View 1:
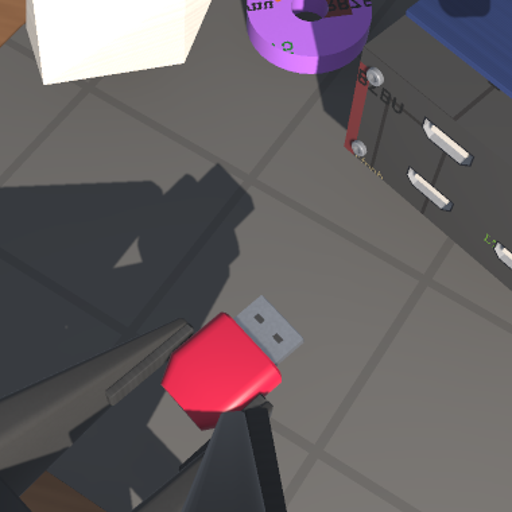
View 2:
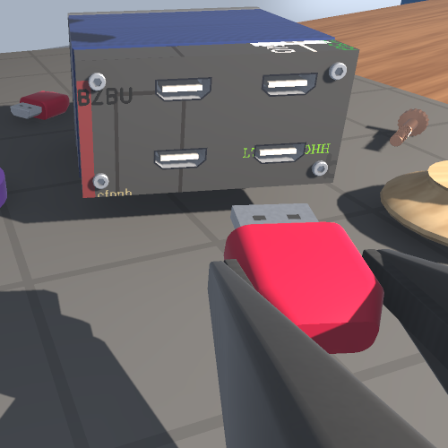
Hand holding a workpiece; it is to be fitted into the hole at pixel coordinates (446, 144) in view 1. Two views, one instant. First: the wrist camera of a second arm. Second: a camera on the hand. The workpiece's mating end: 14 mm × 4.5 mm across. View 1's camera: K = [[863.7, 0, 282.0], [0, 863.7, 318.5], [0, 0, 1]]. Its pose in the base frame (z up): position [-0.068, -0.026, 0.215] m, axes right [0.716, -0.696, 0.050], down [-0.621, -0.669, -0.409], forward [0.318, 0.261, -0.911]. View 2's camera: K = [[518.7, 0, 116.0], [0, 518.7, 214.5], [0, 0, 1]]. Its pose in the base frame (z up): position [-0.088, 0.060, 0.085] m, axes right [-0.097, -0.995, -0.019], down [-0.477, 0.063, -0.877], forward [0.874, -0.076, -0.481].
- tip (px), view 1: (283, 319)
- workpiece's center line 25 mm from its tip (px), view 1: (198, 392)
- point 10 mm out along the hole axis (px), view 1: (418, 167)
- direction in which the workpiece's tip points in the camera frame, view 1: [0.75, -0.64, 0.18]
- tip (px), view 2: (267, 213)
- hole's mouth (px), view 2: (183, 89)
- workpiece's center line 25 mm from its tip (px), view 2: (316, 313)
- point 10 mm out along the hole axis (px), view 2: (191, 100)
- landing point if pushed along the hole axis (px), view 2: (195, 116)
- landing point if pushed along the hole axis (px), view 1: (451, 173)
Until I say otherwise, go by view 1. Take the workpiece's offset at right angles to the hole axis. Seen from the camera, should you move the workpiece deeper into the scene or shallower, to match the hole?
Shallower
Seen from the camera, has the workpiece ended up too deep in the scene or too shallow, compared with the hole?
Too deep
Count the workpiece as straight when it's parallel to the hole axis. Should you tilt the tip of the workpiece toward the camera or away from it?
away
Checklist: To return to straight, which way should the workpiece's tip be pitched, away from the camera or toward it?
The tip should be pitched 8° away from the camera.
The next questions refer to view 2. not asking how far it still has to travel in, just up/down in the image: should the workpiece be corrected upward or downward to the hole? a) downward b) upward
b
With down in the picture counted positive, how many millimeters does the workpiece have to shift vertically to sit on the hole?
-8 mm
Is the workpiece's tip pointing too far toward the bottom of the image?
No
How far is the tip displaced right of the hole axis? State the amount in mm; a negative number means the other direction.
4
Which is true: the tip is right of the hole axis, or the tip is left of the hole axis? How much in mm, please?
right, 4 mm
